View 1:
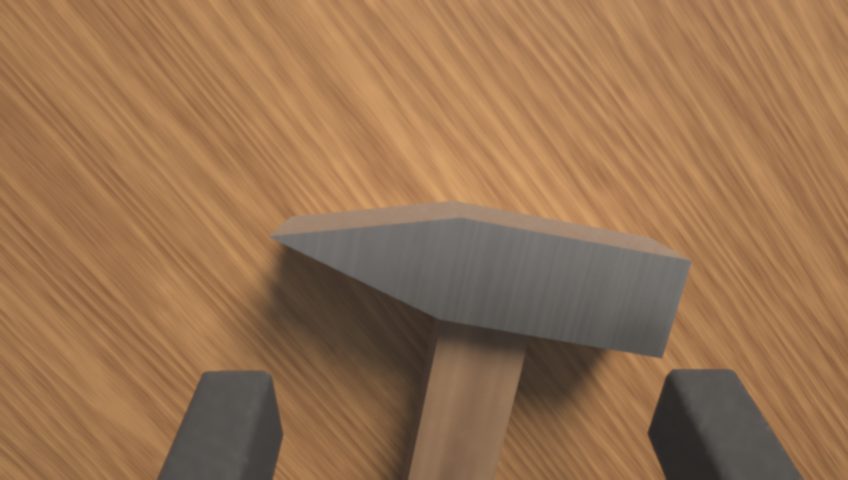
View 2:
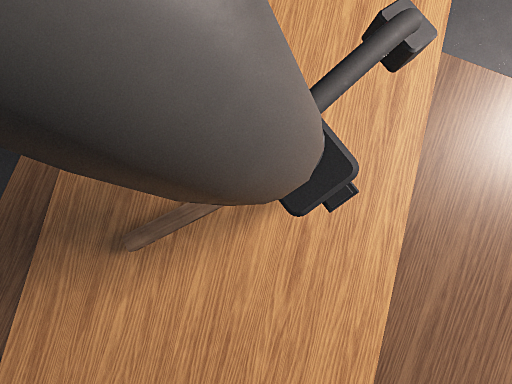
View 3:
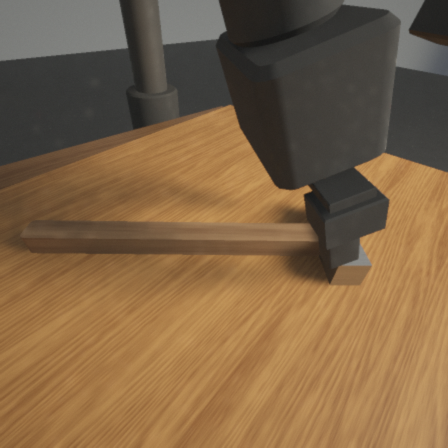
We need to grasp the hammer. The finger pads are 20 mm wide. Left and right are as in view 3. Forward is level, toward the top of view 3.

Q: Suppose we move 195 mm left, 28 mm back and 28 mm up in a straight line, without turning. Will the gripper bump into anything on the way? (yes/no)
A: no
